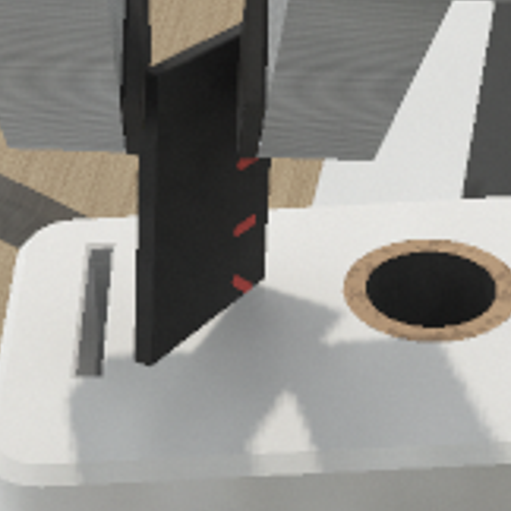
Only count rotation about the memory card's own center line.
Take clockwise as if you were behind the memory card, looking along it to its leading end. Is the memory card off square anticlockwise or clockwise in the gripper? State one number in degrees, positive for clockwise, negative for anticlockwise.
31
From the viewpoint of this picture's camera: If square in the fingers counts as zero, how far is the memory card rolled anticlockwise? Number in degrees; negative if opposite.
-31
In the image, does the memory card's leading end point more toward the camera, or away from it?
Away
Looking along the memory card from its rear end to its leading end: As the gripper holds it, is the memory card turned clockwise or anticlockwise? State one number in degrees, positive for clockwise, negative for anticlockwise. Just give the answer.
31
